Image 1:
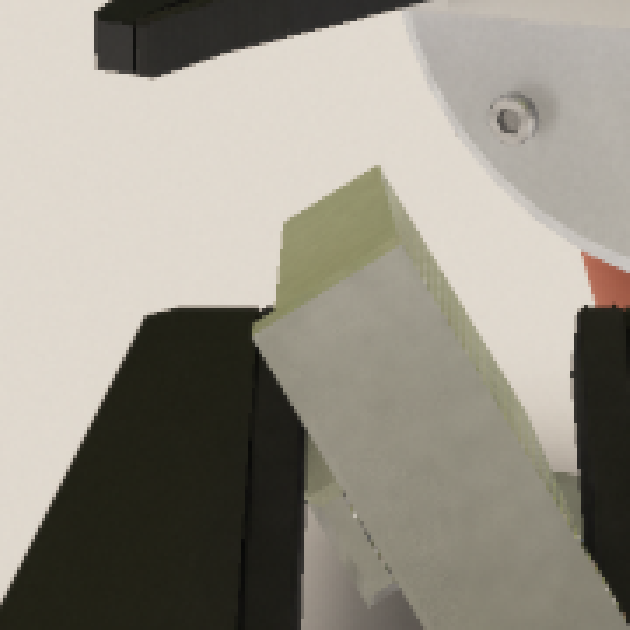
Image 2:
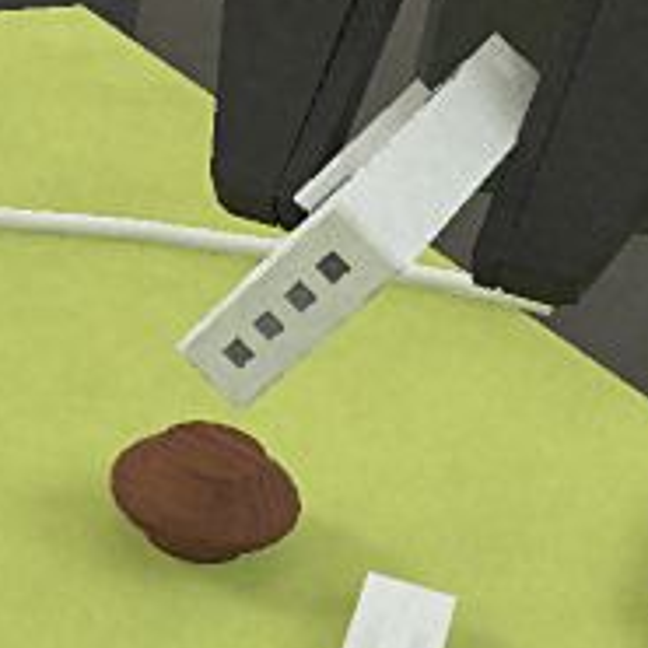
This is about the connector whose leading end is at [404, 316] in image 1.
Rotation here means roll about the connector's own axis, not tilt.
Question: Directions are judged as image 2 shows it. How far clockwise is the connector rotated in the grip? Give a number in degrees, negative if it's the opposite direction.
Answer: 31.0

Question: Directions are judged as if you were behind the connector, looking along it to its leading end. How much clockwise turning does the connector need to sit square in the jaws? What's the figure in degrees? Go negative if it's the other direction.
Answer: 31.0
